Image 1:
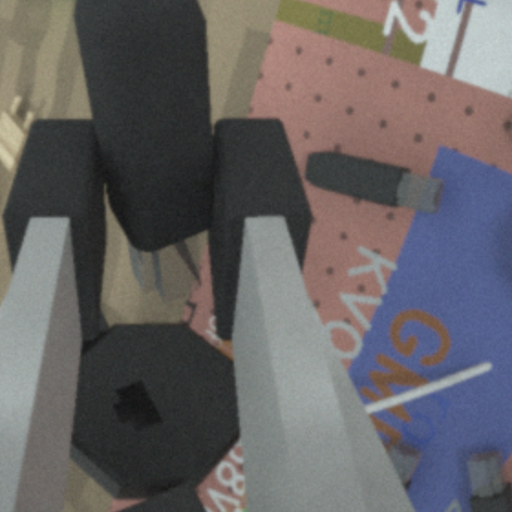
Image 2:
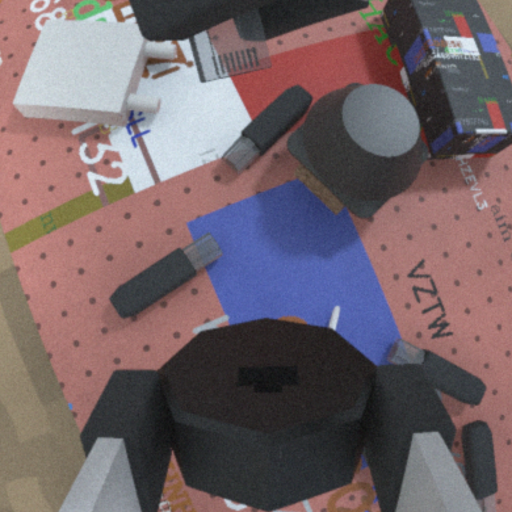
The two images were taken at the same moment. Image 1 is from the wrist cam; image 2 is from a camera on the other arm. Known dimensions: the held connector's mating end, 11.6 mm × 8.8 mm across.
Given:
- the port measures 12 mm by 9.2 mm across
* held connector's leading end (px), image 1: (168, 272)
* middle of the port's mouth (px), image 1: (138, 405)
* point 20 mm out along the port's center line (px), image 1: (145, 374)
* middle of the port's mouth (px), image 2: (268, 375)
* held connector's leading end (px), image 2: (237, 74)
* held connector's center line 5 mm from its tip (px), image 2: (230, 45)
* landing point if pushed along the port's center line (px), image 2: (250, 368)
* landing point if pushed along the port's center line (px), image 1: (142, 389)
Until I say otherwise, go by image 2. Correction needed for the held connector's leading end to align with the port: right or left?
right
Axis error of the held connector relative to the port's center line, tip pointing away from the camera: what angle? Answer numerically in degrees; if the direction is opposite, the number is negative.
6
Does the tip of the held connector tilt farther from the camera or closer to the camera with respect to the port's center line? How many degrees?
farther, 6°
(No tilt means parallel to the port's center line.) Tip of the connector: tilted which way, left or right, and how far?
10° to the right
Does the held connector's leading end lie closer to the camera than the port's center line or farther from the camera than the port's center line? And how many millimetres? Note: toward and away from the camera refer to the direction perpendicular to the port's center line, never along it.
farther, 2.7 mm
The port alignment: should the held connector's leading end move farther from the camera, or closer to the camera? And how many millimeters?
closer, 2.7 mm
